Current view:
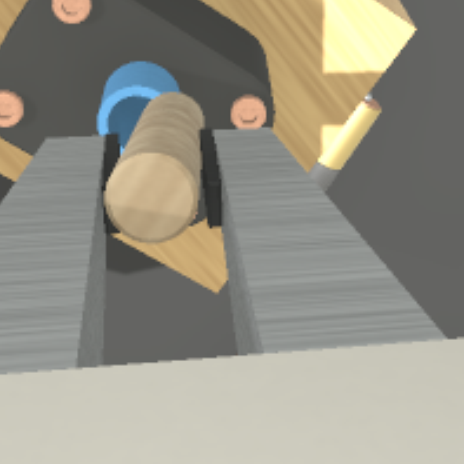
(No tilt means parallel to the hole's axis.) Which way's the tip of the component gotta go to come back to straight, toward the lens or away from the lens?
Toward
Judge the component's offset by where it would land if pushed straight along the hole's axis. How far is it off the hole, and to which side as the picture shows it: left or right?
5 mm to the right
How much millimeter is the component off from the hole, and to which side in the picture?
5 mm to the right
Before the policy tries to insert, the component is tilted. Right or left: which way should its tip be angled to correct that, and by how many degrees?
Left, 2 degrees
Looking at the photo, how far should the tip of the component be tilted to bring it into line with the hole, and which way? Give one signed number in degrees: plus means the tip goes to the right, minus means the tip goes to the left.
-2°
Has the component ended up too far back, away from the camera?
No
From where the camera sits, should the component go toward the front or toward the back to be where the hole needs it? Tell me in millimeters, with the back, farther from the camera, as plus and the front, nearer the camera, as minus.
+5 mm
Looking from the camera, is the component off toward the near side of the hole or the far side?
Near side
